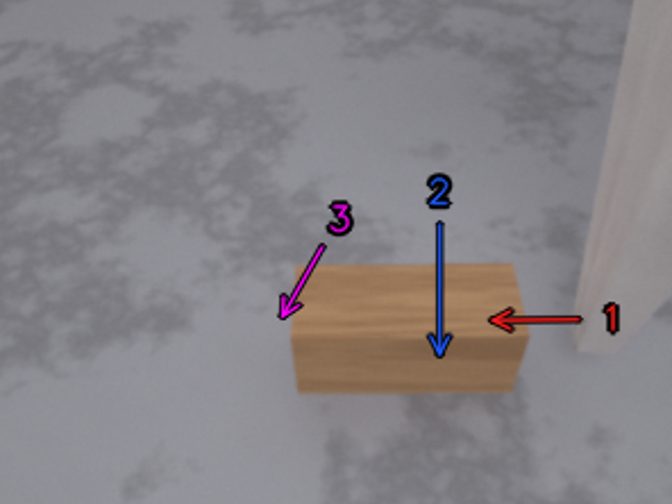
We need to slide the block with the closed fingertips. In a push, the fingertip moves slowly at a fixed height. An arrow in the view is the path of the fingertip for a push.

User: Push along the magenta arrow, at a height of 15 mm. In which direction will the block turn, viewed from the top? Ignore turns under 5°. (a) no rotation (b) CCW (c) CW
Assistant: b
